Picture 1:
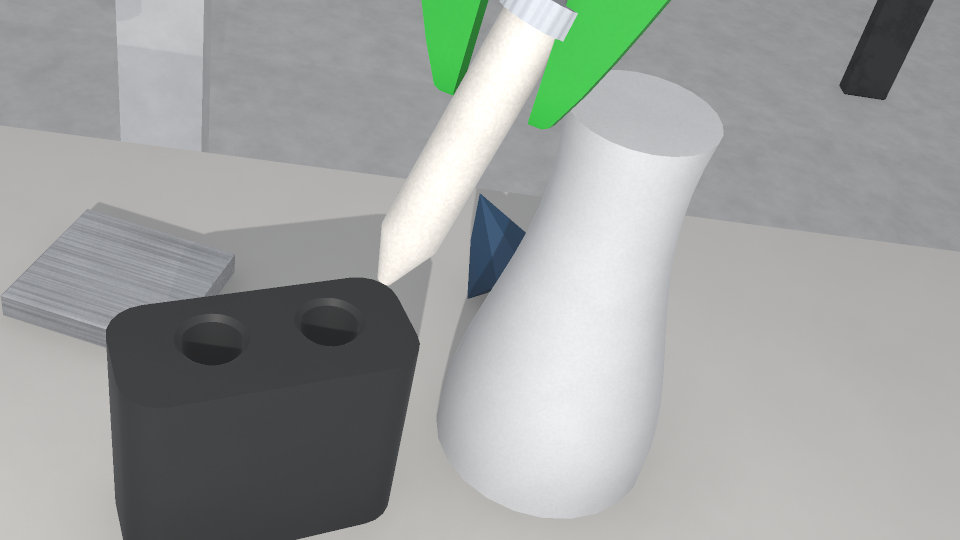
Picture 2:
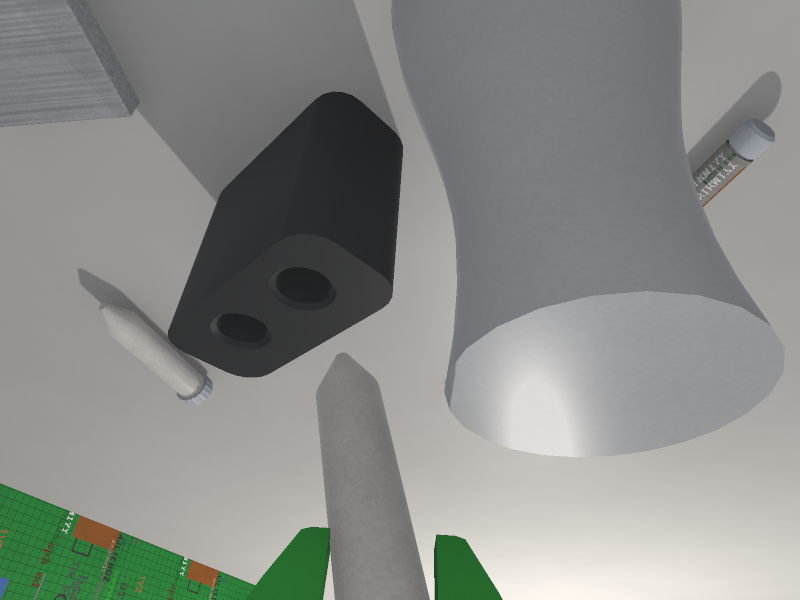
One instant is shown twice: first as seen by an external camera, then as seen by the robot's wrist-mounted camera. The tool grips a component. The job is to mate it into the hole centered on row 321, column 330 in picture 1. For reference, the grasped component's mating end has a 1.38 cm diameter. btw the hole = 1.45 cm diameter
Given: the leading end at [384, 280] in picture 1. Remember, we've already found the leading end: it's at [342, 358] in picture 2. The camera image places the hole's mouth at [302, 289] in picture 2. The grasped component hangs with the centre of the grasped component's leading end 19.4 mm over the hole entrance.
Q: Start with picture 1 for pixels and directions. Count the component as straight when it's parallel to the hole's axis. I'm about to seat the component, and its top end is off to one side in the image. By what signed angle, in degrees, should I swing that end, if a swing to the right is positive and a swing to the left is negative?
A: -19°
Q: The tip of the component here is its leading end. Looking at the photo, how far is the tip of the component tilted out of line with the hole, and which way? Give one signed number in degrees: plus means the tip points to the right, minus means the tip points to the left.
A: -19°
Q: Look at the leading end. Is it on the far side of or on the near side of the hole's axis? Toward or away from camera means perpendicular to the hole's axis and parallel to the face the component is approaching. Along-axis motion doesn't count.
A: Near side
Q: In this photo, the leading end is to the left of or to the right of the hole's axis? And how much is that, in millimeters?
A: Right, 11.1 mm
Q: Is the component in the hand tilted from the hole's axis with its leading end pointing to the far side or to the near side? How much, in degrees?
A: Near side, 13 degrees
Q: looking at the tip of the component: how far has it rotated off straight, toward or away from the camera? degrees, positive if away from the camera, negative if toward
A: -13°
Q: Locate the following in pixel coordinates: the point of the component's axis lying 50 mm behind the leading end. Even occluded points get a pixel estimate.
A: [492, 93]
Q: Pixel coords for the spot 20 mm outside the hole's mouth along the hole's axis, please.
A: [337, 257]
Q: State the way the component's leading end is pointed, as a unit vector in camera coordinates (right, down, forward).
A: [-0.49, 0.79, 0.38]
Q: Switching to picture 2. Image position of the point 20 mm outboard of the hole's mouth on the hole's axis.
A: [289, 356]
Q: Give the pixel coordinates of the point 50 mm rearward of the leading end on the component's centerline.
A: [374, 553]
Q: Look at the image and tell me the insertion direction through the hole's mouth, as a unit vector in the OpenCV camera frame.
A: [0.05, -0.78, 0.63]
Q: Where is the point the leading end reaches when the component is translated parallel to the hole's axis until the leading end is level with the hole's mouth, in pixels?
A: [351, 294]
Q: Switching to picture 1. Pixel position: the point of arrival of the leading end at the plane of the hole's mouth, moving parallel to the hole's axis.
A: [374, 342]
